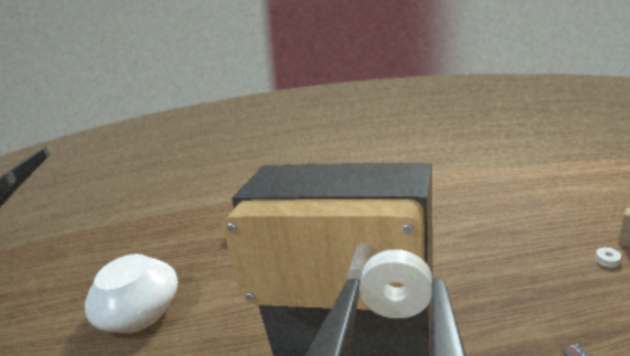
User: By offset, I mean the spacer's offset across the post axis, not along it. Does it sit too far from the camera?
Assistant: No.

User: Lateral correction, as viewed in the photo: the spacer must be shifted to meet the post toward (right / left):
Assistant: Left

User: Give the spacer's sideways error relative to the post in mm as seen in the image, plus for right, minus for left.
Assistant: +14.7 mm
